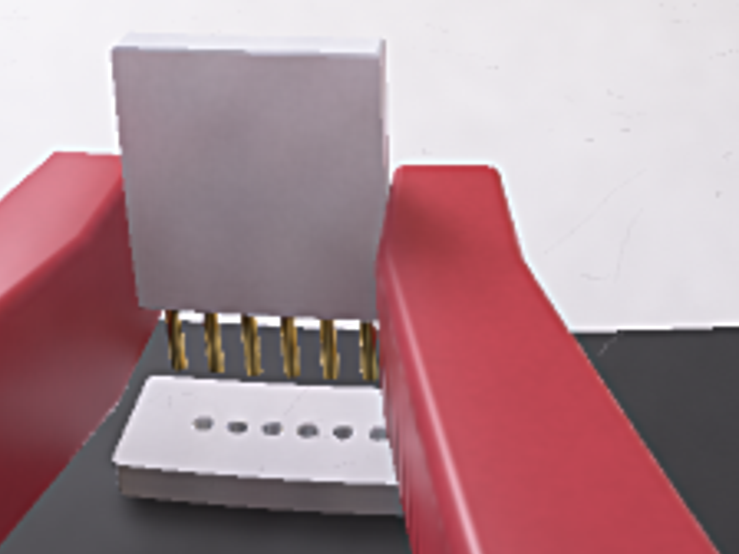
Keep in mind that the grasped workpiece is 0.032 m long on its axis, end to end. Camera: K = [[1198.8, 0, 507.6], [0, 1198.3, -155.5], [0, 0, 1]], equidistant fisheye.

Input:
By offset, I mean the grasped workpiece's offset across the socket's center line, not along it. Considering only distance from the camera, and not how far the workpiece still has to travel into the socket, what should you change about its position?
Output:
Move it farther from the camera
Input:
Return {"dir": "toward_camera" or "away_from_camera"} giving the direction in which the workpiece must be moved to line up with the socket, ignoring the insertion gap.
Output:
{"dir": "away_from_camera"}
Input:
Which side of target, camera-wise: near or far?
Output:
Near.
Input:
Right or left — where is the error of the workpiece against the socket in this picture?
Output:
Left
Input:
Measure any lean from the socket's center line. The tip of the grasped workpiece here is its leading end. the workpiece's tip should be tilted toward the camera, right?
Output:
no
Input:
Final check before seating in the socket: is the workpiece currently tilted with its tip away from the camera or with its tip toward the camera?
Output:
It is tilted with its tip 2.4° toward the camera.
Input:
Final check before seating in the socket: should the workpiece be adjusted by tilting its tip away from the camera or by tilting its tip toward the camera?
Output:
It should be adjusted by tilting its tip 2.4° away from the camera.
